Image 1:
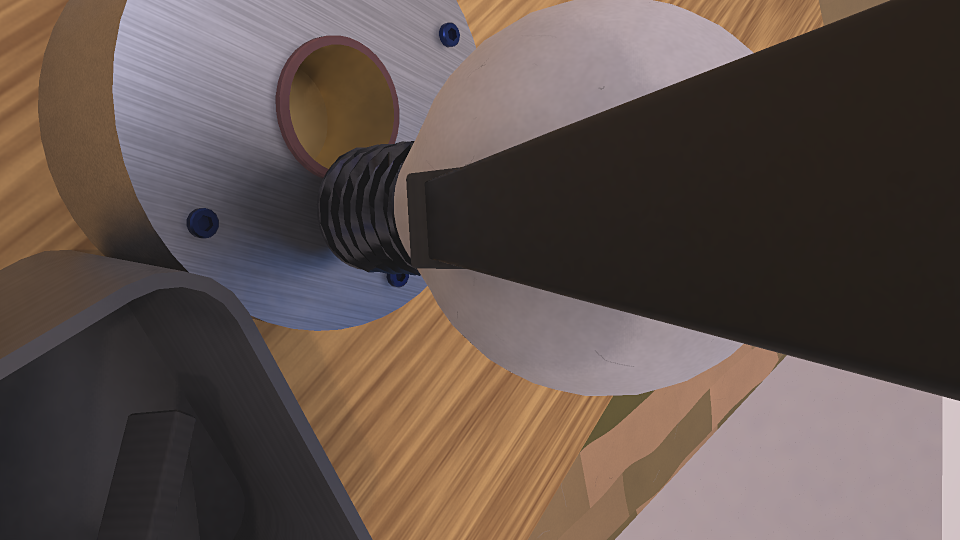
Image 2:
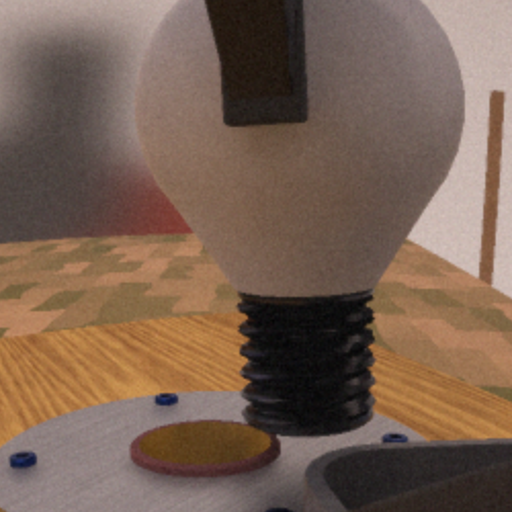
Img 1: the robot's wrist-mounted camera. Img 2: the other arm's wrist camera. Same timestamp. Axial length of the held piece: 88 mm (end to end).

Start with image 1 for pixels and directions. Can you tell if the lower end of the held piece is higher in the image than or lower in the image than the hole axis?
Lower
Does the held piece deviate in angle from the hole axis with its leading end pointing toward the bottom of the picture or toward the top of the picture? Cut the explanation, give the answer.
Down
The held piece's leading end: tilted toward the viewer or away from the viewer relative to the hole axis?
Away
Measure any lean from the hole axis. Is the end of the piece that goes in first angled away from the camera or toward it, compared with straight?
away
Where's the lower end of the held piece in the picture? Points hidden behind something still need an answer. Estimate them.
(367, 210)
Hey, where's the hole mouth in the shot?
(344, 109)
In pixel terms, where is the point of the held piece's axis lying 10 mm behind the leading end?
(397, 208)
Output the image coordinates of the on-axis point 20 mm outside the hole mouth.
(406, 101)
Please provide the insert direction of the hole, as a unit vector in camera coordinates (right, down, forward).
[-0.71, -0.08, 0.70]
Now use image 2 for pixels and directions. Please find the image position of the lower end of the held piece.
(308, 417)
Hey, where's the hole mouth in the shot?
(205, 441)
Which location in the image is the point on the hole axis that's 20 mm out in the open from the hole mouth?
(203, 344)
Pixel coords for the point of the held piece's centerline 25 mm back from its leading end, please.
(305, 289)
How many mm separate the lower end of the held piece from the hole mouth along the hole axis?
6.8 mm
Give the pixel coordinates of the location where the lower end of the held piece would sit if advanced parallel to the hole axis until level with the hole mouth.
(307, 450)
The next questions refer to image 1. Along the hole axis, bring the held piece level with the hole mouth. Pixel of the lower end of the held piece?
(348, 209)
